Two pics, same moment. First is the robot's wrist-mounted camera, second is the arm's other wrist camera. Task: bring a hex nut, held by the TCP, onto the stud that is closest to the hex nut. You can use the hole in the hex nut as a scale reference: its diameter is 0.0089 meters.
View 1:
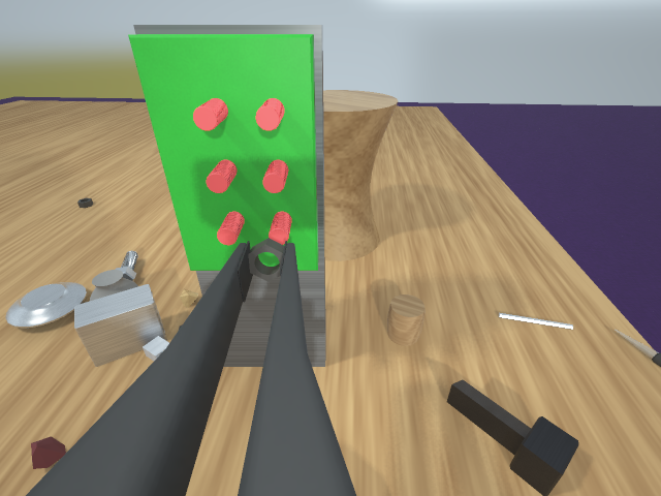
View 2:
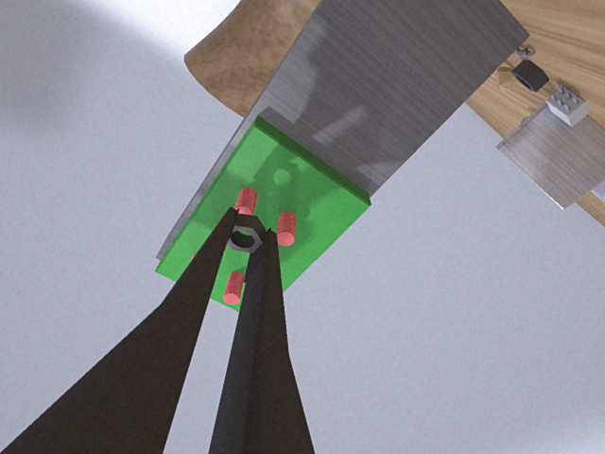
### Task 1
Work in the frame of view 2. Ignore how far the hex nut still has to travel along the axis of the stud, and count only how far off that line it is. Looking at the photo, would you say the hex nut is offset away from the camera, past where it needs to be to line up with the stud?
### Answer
No

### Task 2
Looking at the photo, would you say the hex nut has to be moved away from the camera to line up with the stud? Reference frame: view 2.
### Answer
Yes

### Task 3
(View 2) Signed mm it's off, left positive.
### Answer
-2.7 mm

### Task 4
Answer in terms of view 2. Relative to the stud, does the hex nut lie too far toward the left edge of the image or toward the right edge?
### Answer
It lies too far toward the right edge.

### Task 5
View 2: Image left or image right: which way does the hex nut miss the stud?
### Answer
Image right

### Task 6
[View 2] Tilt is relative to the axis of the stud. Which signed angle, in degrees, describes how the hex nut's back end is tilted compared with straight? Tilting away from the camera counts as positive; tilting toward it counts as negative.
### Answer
+9.5°

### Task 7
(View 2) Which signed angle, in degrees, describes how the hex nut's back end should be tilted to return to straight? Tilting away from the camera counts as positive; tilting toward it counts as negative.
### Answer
-9.5°
